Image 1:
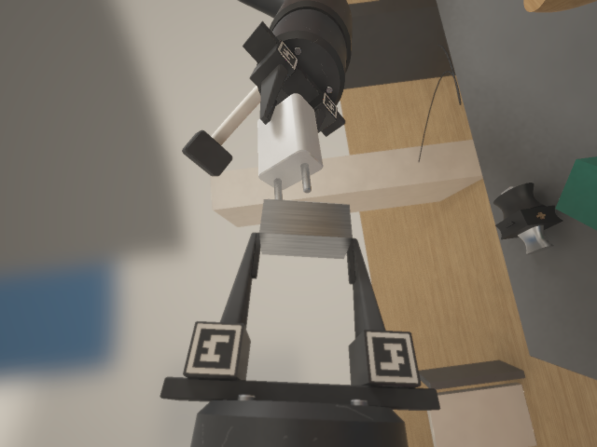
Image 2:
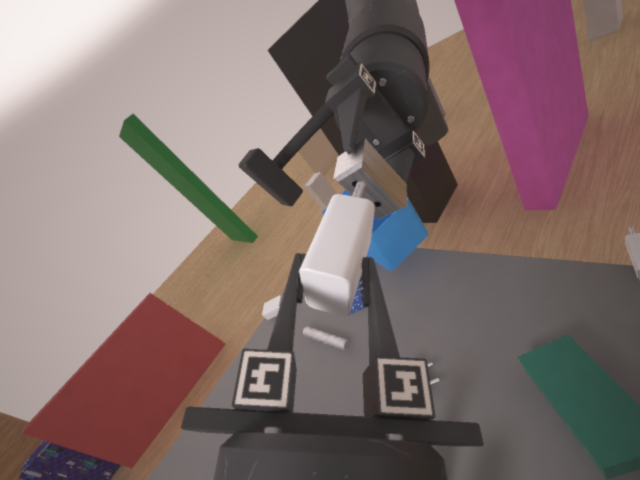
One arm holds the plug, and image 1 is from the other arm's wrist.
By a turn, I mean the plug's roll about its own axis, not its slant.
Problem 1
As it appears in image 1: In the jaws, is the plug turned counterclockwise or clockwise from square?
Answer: clockwise

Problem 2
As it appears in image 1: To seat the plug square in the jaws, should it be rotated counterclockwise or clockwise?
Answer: counterclockwise
